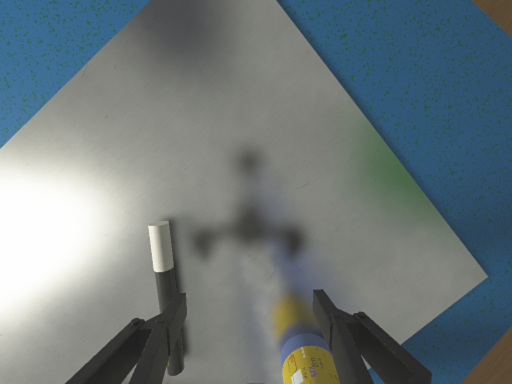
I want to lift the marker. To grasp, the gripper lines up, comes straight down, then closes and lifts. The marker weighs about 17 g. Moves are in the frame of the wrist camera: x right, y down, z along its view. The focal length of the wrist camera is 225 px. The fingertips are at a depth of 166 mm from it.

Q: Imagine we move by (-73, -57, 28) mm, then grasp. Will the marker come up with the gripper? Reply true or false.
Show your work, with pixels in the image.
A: Open fingertips: (110, 220) and (219, 219)
Their height above the table: 7 mm
Way in: clear.
The fingers overlap it by 10 mm from their tips.
Width at the pads: 15 mm
Once gripped, the pads press on it head-on.
Weight: about 17 g
Center of mass: (167, 298), 68 mm horizontally from the middle of where it's gripped
The pads can hold that.
Answer: true

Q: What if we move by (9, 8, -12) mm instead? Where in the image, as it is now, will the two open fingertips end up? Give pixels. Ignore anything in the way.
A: (194, 324) and (330, 320)

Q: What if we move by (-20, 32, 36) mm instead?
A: (176, 320) and (281, 317)

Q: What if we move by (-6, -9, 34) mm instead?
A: (191, 274) and (296, 272)

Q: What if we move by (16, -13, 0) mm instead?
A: (208, 285) and (334, 282)

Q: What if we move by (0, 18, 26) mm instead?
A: (196, 310) and (305, 307)

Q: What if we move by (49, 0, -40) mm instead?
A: (253, 340) and (418, 334)

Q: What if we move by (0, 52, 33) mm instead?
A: (198, 345) and (303, 341)
